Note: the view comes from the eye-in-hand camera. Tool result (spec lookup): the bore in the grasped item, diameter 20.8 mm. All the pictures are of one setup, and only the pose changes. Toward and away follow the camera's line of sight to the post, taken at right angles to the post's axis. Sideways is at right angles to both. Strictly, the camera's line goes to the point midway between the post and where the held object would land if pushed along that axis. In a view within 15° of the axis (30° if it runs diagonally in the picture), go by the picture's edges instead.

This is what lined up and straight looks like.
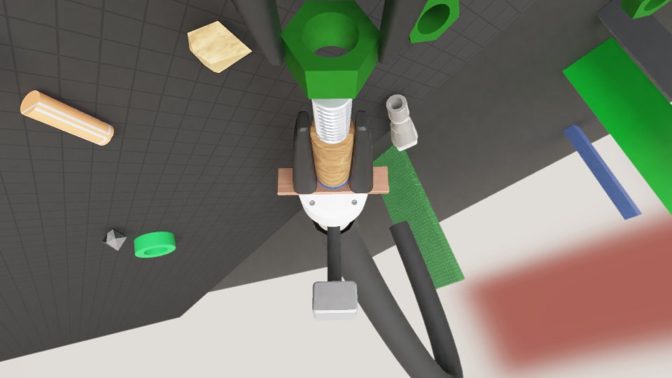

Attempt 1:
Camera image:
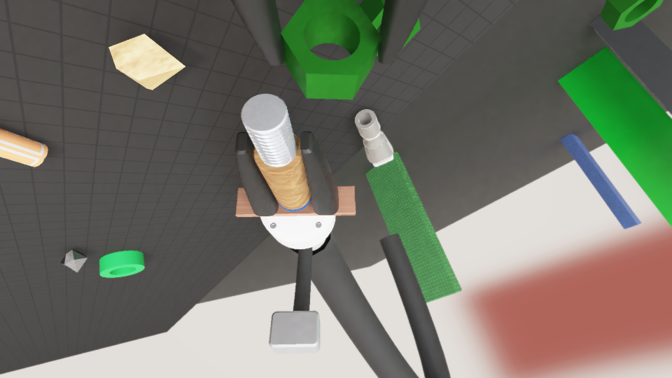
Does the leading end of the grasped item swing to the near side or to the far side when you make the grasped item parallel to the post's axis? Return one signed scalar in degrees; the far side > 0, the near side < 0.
-6
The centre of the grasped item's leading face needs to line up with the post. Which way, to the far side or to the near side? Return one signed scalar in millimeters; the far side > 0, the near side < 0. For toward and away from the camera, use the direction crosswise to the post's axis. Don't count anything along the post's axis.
-13
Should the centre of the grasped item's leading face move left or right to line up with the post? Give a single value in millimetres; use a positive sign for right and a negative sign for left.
-30
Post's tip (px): x=263, y=112
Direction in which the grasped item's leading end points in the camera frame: [-0.08, 0.24, 0.97]

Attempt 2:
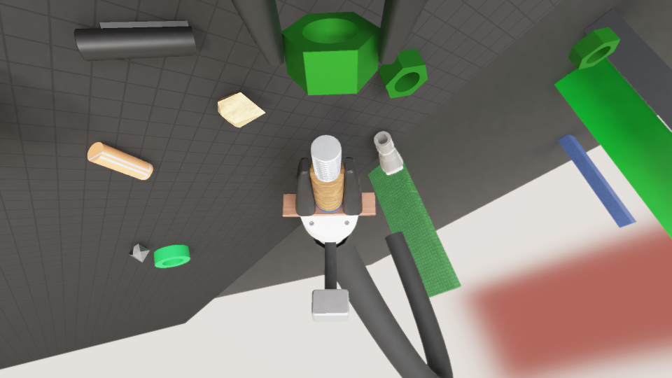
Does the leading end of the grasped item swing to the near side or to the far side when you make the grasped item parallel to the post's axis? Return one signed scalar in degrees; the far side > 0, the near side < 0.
21
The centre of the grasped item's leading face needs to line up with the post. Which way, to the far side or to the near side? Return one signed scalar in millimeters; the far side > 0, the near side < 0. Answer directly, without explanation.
3
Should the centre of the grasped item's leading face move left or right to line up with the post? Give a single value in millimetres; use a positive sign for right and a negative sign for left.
-5
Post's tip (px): x=325, y=147
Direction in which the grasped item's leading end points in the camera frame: [0.04, 0.64, 0.76]

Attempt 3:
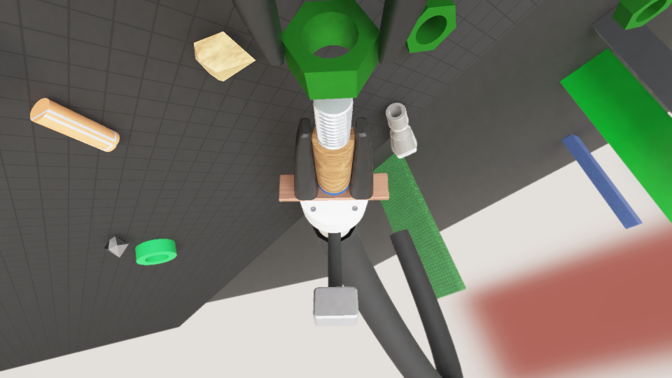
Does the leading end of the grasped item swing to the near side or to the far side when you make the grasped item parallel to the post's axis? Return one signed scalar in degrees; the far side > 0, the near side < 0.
-3
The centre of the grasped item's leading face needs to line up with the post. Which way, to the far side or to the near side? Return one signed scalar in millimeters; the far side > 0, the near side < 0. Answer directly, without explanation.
0
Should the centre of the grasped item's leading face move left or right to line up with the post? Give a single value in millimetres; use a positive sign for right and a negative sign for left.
0
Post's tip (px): x=332, y=98
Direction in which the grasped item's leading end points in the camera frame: [0.05, 0.30, 0.95]

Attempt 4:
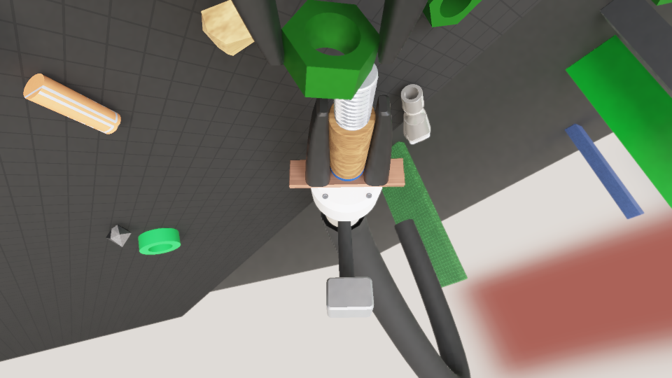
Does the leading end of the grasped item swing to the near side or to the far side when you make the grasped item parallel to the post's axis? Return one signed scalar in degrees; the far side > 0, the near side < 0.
3
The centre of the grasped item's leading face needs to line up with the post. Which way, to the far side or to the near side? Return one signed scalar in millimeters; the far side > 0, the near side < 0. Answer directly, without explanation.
3
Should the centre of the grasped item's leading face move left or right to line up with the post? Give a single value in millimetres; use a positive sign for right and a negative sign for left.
12
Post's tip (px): x=356, y=71
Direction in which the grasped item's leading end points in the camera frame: [-0.13, 0.36, 0.92]

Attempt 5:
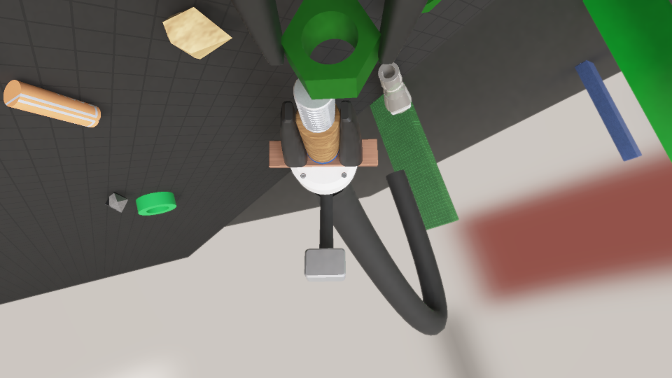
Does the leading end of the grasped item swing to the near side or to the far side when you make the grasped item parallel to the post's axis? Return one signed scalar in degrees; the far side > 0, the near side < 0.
1
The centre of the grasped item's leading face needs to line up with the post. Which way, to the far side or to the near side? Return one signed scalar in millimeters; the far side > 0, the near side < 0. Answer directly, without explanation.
-4
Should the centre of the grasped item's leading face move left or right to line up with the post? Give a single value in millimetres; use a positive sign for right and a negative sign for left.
-10
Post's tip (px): x=313, y=89
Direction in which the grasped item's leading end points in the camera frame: [0.08, 0.13, 0.99]

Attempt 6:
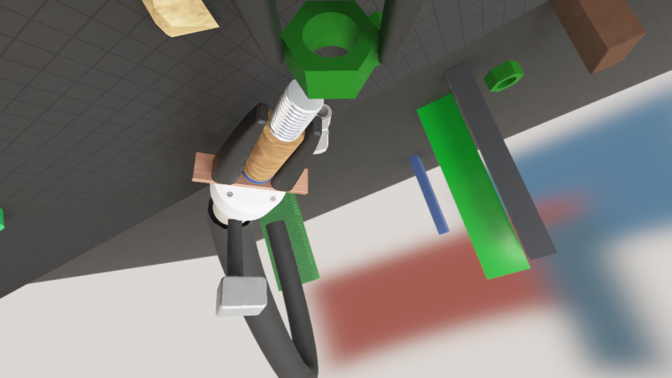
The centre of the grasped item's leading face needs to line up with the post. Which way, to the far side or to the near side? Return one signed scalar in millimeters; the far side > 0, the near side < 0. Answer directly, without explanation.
2
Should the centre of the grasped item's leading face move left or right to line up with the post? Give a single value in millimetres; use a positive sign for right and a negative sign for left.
-2
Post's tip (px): x=306, y=94
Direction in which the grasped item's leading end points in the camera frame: [0.00, 0.32, 0.95]

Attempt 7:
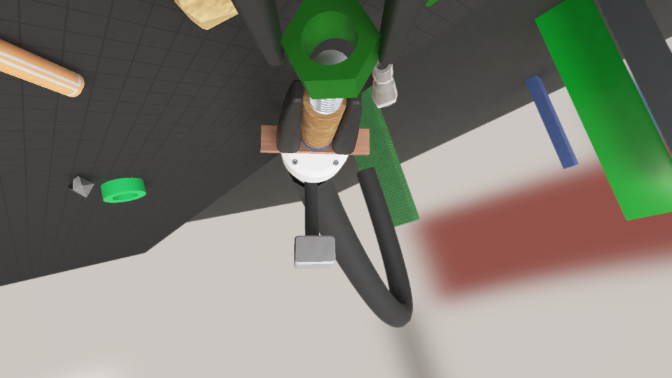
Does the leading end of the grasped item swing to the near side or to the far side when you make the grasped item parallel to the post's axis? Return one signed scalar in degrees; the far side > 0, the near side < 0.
-3
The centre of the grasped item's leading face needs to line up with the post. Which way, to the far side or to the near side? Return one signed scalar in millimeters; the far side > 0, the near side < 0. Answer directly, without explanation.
6
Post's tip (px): x=331, y=67
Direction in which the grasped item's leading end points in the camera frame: [0.10, 0.11, 0.99]
